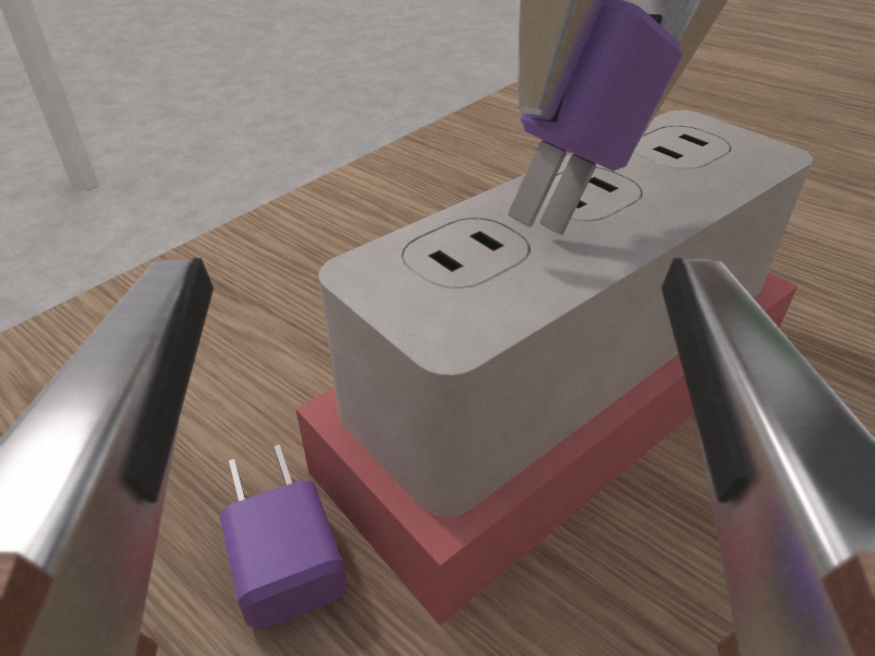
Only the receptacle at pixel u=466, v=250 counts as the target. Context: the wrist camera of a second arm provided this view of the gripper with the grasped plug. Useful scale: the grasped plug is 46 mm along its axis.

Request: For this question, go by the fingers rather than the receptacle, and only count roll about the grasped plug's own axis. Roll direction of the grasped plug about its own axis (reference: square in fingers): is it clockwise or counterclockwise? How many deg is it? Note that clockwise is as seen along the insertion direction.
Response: counterclockwise, 1.4 degrees
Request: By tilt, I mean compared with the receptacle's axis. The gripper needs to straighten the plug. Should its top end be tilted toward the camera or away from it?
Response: toward
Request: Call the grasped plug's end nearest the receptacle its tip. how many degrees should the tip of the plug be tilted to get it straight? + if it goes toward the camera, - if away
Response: -23.0°
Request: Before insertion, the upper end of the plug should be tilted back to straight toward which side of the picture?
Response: Left
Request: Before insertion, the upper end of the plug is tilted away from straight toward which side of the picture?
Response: Right
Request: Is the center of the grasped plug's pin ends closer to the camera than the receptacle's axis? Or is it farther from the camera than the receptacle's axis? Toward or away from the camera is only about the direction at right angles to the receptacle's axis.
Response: farther
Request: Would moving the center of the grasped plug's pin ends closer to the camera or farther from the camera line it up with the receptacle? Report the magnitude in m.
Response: closer, 0.0021 m
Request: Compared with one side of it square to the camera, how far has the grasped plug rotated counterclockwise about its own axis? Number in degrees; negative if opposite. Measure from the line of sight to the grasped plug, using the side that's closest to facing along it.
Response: -34.1
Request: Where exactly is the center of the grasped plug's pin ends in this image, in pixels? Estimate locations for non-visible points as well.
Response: (535, 225)
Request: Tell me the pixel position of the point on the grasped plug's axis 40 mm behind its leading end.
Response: (620, 47)
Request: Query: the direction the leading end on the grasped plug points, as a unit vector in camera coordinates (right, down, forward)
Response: [-0.39, 0.87, 0.31]
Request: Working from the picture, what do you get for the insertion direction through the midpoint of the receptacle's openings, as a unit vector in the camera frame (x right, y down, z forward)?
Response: [0.00, 0.76, 0.65]
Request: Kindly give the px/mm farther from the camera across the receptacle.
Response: 2.4
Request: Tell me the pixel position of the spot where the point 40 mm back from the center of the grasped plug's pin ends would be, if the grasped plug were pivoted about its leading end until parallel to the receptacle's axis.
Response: (555, 39)
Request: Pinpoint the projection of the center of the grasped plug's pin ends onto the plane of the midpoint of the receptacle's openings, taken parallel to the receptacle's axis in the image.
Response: (532, 249)
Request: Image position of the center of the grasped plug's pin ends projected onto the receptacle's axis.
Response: (467, 226)
